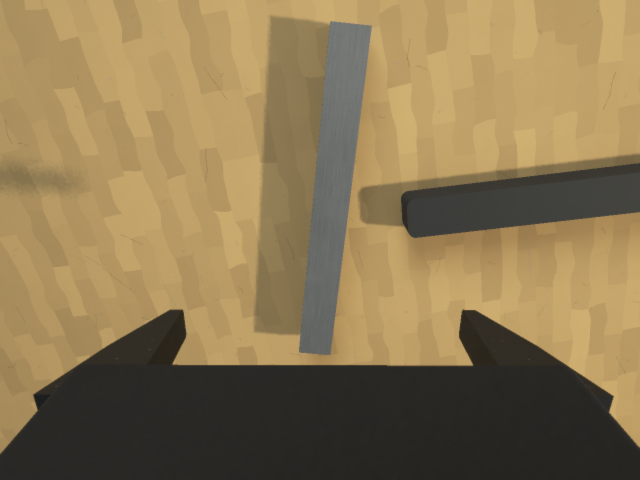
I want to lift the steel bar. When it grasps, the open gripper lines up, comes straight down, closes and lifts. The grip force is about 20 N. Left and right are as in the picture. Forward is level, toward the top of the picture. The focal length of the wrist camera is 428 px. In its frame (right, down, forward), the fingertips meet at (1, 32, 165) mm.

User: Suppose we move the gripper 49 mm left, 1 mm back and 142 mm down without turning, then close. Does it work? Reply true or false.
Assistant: false

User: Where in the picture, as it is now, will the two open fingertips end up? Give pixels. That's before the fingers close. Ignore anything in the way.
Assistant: (176, 215) and (328, 215)

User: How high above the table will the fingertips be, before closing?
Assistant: 8 mm

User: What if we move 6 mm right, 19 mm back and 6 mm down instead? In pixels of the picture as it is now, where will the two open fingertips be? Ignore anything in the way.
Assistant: (209, 353) and (465, 354)

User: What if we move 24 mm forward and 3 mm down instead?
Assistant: (180, 262) and (464, 262)
